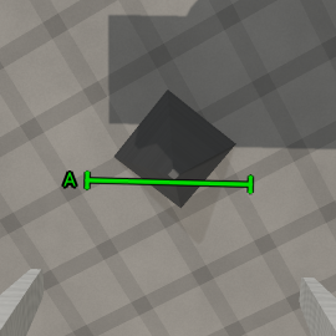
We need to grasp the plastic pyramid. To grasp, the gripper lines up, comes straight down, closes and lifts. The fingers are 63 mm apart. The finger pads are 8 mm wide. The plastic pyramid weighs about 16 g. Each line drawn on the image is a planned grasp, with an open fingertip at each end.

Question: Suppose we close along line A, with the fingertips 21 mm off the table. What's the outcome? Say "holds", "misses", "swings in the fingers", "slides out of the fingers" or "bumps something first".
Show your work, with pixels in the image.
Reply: Open fingertips: (87, 180) and (250, 184)
Way in: clear.
The fingers overlap it by 12 mm from their tips.
They meet a corner or a slope.
That's too steep for friction to hold.
Answer: slides out of the fingers
